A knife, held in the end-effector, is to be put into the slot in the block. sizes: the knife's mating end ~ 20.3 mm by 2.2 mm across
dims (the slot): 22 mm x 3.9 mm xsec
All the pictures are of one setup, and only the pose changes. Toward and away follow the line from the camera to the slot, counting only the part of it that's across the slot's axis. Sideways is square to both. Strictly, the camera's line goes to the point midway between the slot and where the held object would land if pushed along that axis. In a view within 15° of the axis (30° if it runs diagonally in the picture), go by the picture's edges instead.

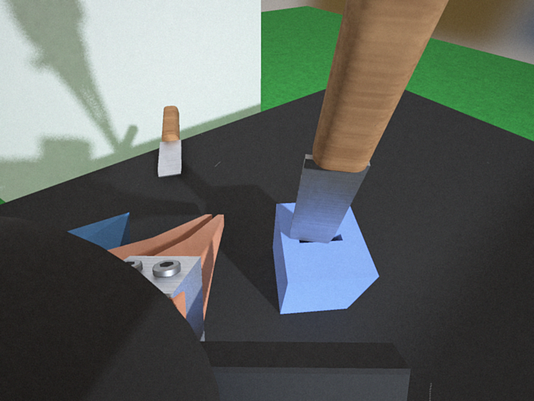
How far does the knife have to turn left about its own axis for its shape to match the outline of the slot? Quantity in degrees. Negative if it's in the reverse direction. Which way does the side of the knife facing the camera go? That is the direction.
-12
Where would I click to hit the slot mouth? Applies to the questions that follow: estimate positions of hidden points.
[320, 238]
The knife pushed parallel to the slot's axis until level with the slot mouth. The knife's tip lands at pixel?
[309, 240]

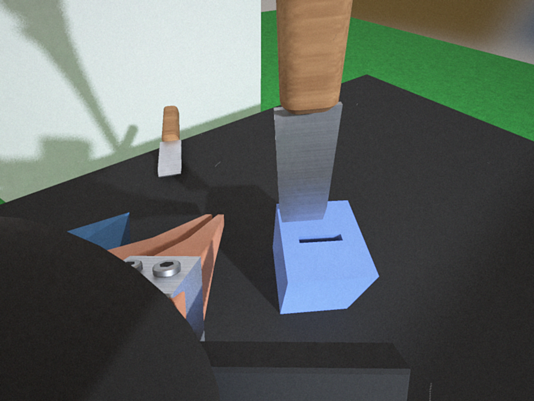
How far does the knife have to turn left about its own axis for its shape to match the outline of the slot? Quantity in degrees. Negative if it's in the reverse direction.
-3
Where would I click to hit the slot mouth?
[320, 238]
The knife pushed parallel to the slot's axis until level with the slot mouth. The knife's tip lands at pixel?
[298, 235]

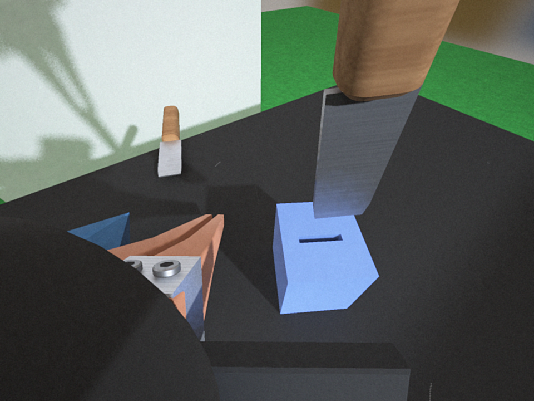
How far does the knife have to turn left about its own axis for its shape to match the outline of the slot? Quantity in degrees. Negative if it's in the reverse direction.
-2
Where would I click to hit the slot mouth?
[320, 238]
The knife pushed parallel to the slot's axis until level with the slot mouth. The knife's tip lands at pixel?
[323, 247]

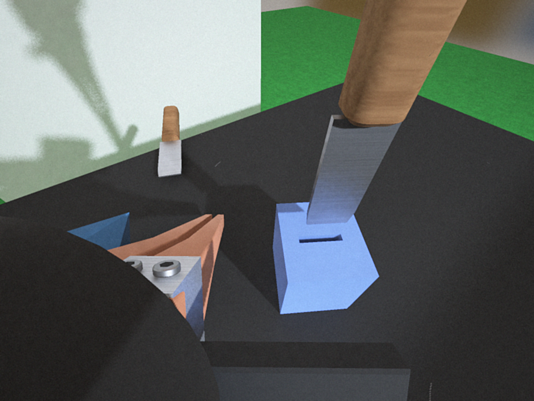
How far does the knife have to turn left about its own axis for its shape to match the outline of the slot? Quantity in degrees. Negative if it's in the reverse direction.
0
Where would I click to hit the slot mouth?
[320, 238]
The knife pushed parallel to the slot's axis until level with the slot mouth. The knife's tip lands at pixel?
[320, 238]

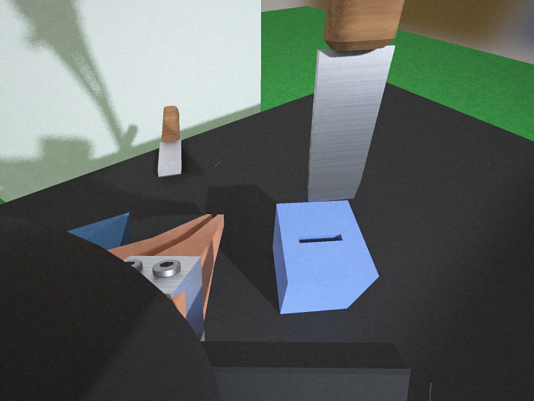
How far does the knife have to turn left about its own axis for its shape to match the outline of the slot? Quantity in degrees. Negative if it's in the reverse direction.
1
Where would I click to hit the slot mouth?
[320, 238]
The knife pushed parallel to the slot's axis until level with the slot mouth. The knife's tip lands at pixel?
[317, 236]

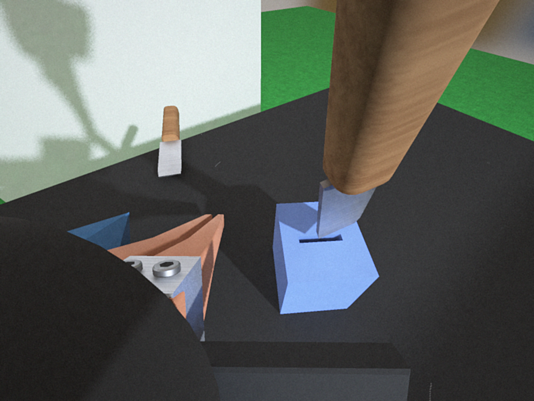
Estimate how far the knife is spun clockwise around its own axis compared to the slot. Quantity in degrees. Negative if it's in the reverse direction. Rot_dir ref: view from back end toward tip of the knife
-16
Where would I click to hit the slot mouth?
[320, 238]
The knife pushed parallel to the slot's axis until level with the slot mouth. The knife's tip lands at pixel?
[332, 238]

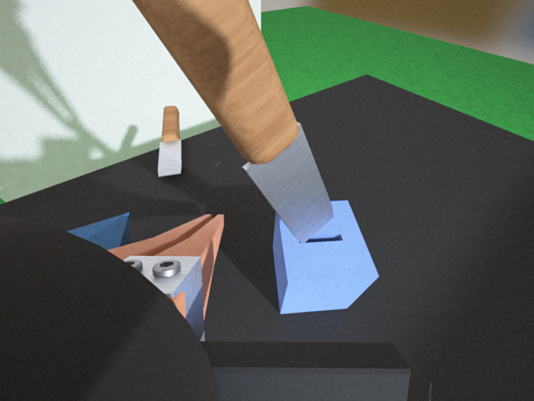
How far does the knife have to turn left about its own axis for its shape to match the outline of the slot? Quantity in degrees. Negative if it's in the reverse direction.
29
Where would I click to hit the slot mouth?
[320, 238]
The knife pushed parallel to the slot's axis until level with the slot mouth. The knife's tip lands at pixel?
[312, 244]

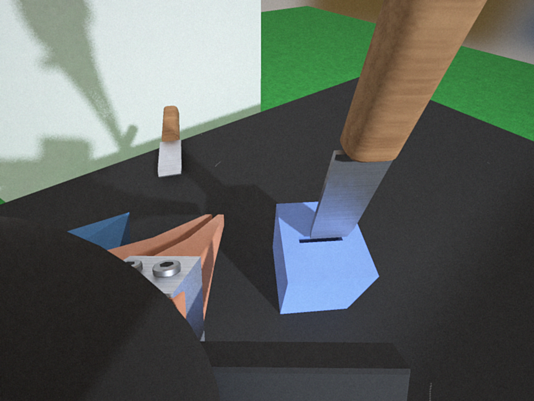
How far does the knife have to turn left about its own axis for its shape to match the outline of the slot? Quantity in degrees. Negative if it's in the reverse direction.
0
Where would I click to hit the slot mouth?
[320, 238]
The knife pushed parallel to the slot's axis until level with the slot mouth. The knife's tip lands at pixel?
[327, 238]
